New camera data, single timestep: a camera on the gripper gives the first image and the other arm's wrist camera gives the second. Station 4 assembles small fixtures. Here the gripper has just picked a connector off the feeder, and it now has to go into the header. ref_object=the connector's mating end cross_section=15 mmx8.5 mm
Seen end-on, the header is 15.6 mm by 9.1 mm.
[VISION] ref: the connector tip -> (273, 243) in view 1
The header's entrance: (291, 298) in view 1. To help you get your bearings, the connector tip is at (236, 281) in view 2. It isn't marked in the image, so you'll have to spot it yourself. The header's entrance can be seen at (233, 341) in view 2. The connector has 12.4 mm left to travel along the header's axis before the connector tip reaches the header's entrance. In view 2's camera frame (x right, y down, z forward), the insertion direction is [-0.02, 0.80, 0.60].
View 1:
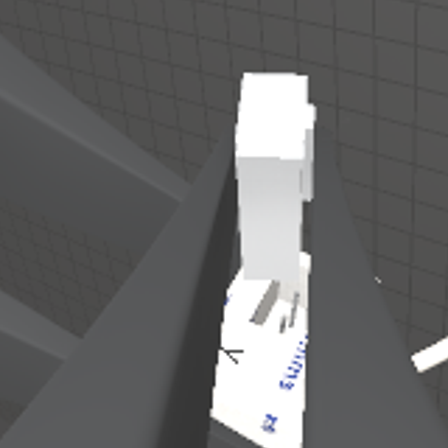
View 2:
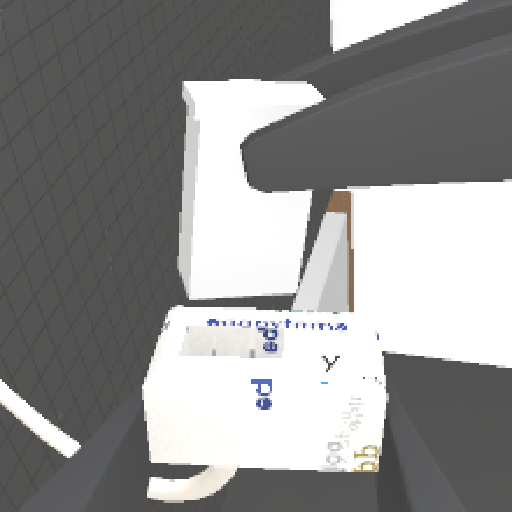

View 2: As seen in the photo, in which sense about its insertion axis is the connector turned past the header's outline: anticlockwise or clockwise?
anticlockwise

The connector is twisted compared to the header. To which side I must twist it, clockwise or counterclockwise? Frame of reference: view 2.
Clockwise

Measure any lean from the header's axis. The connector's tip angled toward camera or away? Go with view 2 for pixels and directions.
away

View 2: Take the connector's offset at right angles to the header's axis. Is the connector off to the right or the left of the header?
It's off to the right.

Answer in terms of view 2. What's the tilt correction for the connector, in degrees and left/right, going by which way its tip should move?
5° right

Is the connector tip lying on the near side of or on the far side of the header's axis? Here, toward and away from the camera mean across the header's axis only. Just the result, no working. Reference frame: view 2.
Near side

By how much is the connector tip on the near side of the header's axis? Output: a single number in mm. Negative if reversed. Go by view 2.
4.2
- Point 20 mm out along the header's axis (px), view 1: (306, 214)
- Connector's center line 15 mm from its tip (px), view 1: (272, 177)
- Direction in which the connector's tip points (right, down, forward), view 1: [0.00, 0.71, 0.71]
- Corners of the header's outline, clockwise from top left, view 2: (187, 324), (285, 328), (282, 359), (178, 355)
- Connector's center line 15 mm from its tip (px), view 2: (246, 183)
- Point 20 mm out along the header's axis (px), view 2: (231, 219)
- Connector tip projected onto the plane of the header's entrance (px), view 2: (237, 356)
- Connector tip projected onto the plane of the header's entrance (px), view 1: (266, 294)
